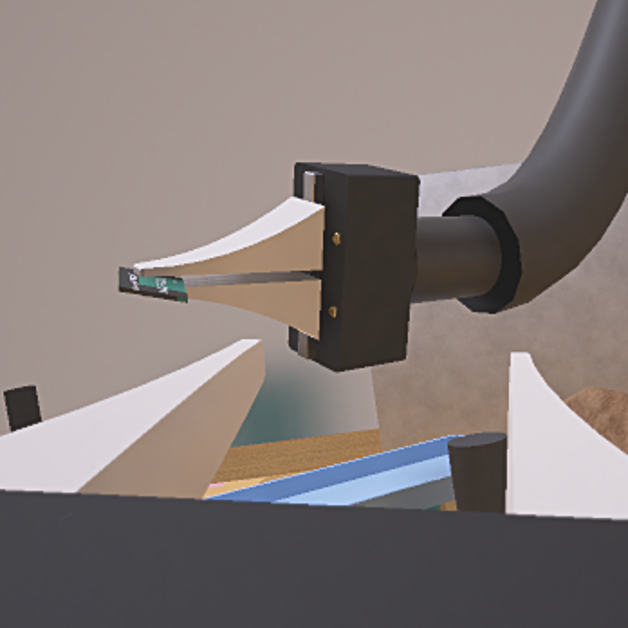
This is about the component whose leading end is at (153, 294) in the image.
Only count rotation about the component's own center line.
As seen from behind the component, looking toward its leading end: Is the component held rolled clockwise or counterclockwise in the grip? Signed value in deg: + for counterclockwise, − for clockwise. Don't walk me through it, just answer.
+10
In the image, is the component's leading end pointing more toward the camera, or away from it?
Toward
